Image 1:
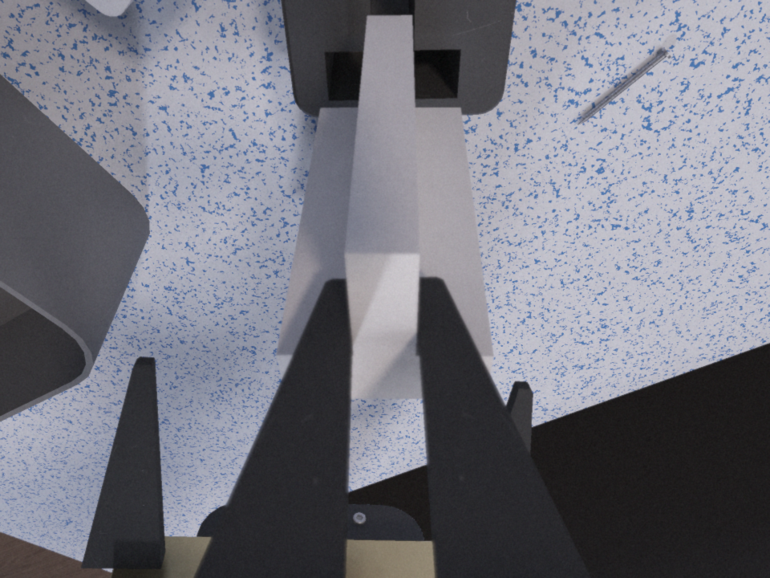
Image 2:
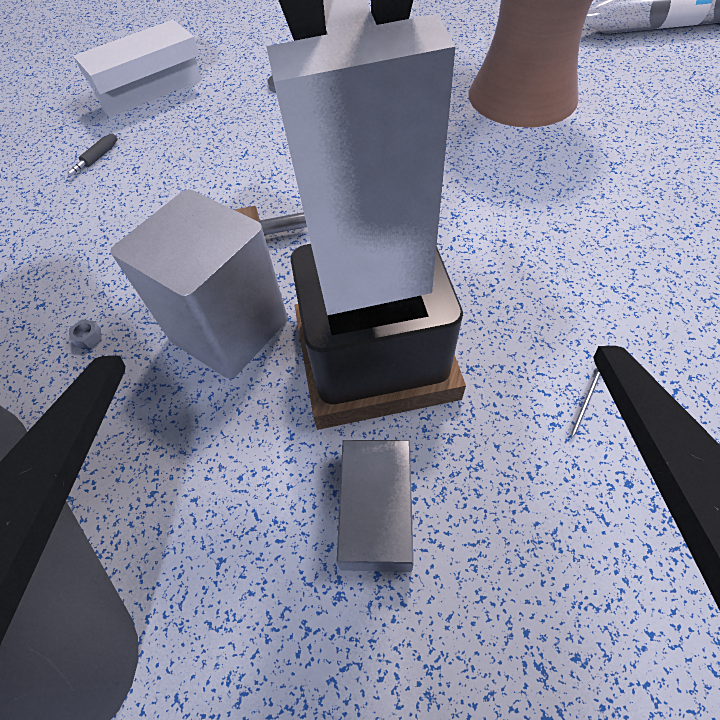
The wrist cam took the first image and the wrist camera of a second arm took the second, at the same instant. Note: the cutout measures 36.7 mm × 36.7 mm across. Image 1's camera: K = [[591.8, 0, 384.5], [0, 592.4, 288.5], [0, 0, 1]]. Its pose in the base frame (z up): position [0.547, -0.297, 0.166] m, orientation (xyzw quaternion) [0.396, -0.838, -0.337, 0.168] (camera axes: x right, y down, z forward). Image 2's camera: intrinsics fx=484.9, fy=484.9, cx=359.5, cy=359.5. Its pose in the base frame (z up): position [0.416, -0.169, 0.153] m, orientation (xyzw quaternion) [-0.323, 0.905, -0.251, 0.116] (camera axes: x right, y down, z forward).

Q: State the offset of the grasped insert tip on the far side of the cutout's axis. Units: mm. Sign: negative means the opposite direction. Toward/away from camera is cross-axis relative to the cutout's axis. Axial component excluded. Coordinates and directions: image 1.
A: 5.6

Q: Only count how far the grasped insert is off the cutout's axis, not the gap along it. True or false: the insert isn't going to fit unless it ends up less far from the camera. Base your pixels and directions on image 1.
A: True

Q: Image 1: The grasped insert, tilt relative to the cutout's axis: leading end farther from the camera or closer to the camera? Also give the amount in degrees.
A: 2° closer

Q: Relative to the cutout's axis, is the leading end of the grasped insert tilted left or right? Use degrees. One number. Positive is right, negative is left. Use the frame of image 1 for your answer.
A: 2

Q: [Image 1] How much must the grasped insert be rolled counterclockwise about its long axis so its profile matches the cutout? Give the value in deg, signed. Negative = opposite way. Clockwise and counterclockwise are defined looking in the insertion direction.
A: 0

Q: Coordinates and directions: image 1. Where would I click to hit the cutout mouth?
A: (392, 34)

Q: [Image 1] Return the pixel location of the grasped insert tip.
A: (390, 89)

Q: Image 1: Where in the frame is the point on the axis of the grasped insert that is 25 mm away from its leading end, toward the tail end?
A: (388, 146)

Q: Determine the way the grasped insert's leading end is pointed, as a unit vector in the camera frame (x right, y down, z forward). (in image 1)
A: [0.02, -0.73, 0.68]

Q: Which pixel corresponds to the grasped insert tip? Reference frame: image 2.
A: (368, 263)

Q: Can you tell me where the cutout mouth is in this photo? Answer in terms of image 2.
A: (370, 288)

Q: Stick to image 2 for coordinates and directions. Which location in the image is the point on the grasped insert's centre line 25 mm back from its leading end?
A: (363, 209)

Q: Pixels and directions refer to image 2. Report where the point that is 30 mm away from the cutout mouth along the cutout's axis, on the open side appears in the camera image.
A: (367, 230)

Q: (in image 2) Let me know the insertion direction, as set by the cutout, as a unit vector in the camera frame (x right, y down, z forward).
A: [0.05, 0.53, 0.85]

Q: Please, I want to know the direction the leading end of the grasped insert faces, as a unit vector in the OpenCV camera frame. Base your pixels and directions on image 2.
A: [0.07, 0.49, 0.87]

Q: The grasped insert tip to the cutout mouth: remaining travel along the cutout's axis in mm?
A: 20.0 mm

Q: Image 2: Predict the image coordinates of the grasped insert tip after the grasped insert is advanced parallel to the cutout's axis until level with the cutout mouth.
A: (370, 300)

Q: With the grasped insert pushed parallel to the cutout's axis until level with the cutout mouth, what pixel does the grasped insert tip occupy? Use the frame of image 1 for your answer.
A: (388, 55)

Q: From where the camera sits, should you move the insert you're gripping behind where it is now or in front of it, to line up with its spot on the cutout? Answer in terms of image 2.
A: Behind

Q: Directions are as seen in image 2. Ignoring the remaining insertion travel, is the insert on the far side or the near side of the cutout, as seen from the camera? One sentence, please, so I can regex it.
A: It is on the near side.
